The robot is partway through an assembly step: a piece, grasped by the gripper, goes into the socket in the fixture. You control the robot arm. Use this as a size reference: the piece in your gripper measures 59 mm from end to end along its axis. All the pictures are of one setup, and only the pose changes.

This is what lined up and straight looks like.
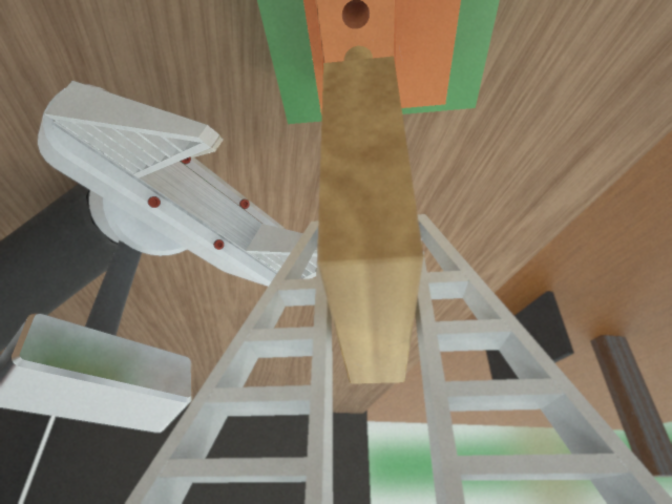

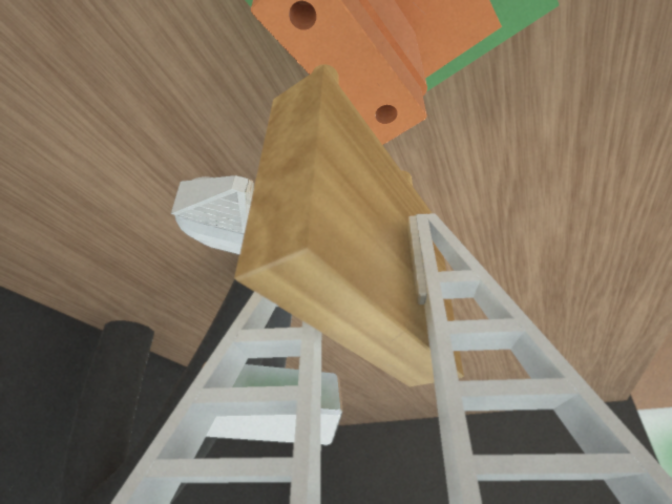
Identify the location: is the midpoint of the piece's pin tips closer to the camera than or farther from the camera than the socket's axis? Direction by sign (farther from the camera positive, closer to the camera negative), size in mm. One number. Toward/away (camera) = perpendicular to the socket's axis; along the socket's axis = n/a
6
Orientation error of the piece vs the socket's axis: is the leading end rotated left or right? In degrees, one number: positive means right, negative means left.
1.4
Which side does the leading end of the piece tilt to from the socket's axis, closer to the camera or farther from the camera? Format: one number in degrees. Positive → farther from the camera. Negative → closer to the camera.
1.9
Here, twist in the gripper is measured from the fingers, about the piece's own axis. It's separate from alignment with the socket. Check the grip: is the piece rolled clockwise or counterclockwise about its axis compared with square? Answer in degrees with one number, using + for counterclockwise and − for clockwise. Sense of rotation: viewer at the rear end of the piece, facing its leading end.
29.1
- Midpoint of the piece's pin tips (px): [367, 132]
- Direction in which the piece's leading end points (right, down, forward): [0.03, -0.80, 0.59]

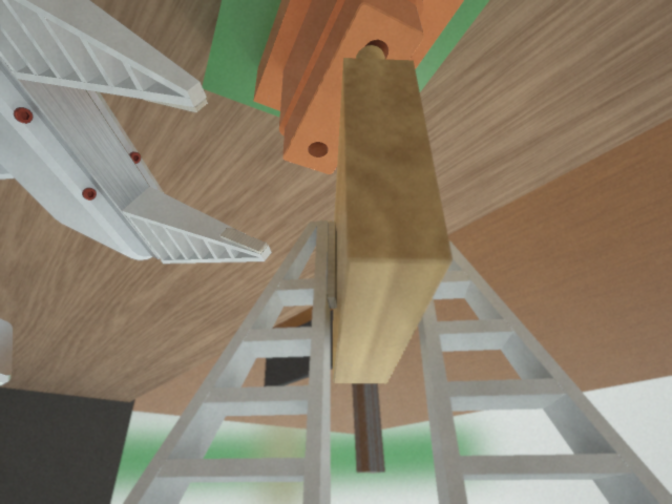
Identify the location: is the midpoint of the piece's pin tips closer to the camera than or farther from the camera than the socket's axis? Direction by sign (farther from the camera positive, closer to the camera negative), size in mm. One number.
-7
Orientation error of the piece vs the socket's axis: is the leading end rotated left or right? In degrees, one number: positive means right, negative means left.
1.6
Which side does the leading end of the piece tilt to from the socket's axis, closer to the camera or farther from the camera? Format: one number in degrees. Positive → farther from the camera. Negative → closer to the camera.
1.3
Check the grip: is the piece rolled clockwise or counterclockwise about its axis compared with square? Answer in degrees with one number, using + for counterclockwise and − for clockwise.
-8.1
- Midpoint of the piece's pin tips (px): [361, 128]
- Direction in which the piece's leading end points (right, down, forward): [0.00, -0.83, 0.56]

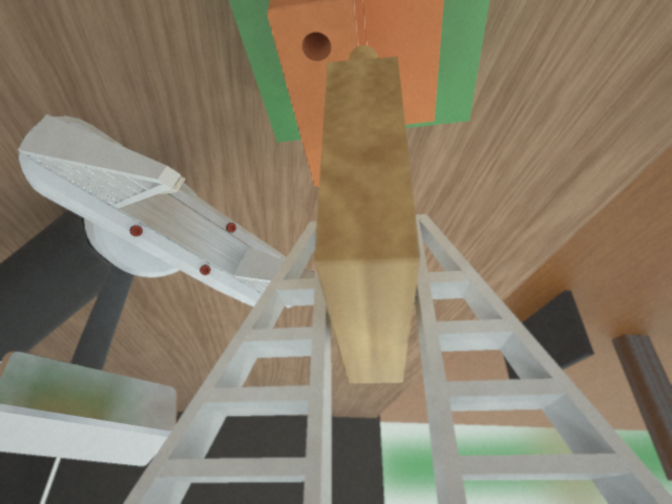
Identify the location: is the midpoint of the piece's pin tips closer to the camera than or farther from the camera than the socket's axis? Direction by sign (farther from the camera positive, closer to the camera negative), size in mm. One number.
-1
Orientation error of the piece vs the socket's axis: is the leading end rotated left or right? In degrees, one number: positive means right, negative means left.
1.1
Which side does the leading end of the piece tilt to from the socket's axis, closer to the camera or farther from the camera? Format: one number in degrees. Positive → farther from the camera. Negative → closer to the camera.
-0.1
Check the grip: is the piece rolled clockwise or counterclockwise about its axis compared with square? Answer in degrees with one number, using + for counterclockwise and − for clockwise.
0.0
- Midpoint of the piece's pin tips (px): [366, 127]
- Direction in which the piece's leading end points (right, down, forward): [0.02, -0.83, 0.55]

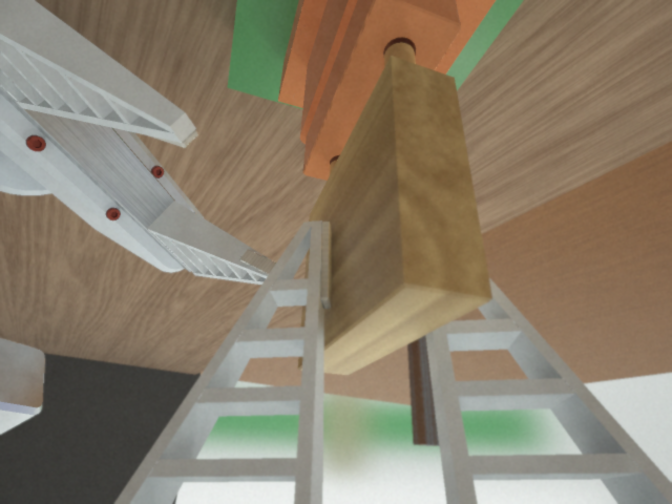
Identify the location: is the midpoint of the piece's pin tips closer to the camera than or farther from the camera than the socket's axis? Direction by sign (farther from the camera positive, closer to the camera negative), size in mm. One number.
0
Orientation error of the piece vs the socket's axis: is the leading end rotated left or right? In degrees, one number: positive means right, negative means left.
0.0
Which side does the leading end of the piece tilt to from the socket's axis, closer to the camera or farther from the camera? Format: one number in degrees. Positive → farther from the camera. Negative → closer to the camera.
0.0
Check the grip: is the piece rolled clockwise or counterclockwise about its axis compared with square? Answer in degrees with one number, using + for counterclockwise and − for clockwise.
-24.7
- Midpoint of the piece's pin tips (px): [365, 118]
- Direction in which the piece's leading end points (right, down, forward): [0.03, -0.88, 0.48]

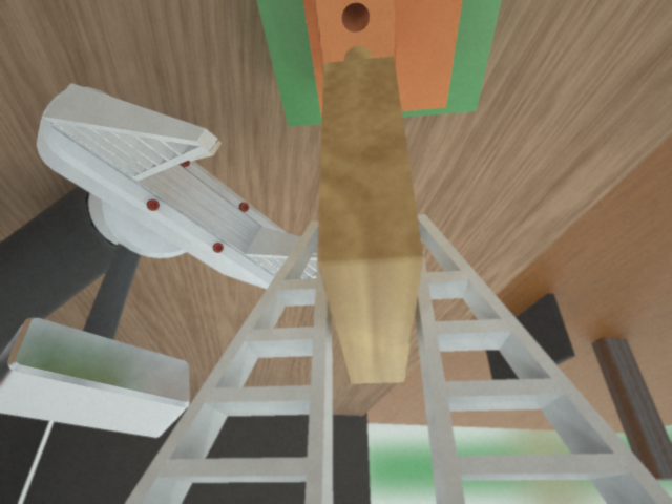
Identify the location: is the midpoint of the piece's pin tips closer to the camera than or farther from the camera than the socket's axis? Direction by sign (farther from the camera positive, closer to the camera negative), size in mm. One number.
0
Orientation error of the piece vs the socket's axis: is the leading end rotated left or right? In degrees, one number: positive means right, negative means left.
-0.2
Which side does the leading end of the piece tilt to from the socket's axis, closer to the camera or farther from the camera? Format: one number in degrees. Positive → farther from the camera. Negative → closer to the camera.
-0.2
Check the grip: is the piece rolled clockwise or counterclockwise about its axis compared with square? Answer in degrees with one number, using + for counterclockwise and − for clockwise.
0.0
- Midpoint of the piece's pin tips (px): [362, 128]
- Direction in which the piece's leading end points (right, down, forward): [0.00, -0.83, 0.56]

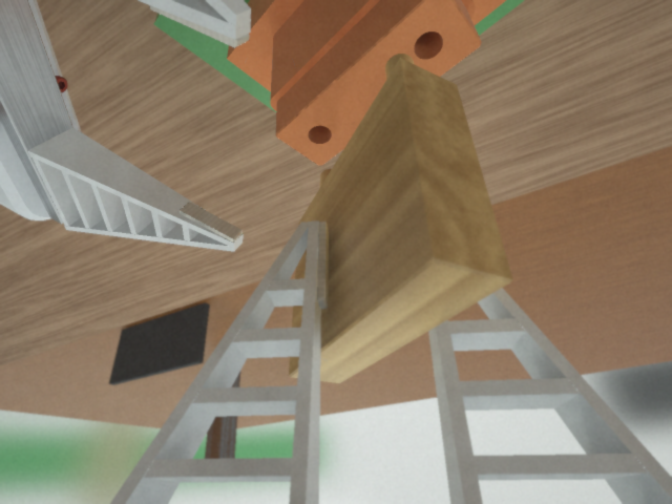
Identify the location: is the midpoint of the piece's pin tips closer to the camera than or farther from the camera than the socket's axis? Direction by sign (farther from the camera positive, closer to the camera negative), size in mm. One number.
2
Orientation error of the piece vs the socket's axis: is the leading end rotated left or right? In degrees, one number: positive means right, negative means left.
2.9
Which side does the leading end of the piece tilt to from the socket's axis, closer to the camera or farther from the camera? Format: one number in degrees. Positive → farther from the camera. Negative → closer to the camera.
2.6
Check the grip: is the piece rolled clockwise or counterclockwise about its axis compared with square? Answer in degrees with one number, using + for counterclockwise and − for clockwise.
-30.6
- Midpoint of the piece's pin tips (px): [360, 128]
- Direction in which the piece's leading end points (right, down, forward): [0.00, -0.83, 0.56]

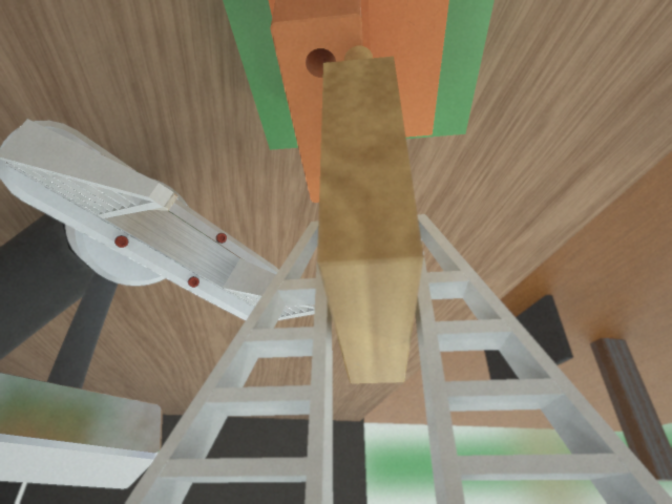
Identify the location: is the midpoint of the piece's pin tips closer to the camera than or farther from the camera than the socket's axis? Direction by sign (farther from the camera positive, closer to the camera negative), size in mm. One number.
-1
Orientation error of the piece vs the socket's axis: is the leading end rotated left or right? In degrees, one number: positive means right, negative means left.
0.0
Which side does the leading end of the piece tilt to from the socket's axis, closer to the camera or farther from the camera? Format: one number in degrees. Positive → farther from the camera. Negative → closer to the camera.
0.0
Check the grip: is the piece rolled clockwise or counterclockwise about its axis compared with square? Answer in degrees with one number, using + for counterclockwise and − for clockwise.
0.0
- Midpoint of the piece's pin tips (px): [362, 127]
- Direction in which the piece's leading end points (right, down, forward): [0.00, -0.83, 0.55]
